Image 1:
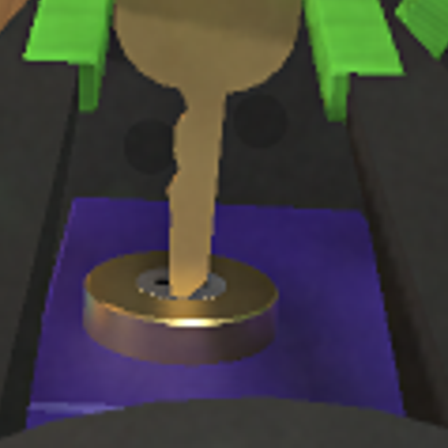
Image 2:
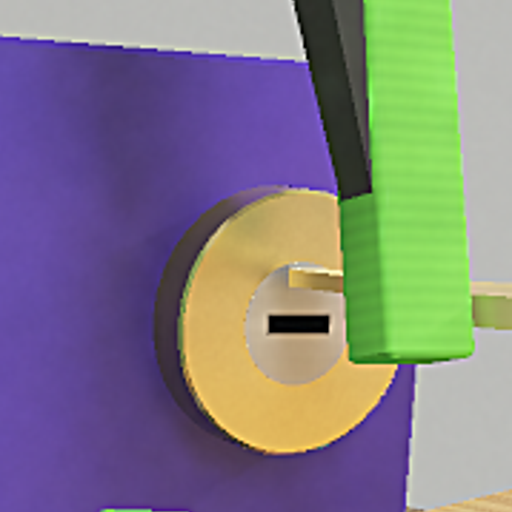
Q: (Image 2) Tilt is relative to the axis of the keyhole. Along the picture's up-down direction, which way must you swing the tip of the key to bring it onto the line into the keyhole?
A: Upward
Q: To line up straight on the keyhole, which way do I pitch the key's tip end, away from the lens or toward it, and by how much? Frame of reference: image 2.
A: Toward the lens, 3°
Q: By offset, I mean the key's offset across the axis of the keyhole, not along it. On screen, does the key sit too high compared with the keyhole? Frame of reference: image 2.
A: Yes
